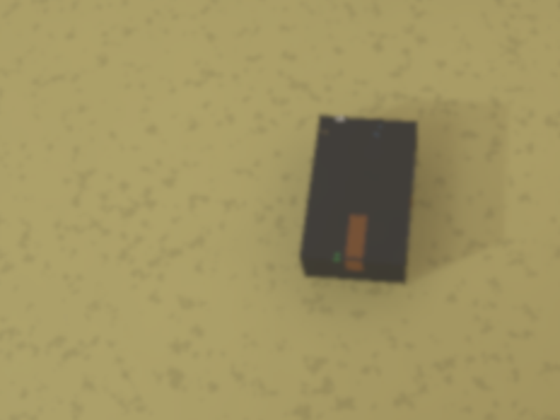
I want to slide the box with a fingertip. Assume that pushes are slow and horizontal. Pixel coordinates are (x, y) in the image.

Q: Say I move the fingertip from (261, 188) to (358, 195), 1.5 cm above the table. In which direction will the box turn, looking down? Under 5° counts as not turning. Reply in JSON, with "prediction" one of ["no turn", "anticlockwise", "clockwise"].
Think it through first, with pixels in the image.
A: In the image, it goes mostly right.
The center of mass is at (361, 197).
The push's line passes through the center of mass.
Pushing right, through the center of mass, slides it with almost no turn.
Answer: {"prediction": "no turn"}
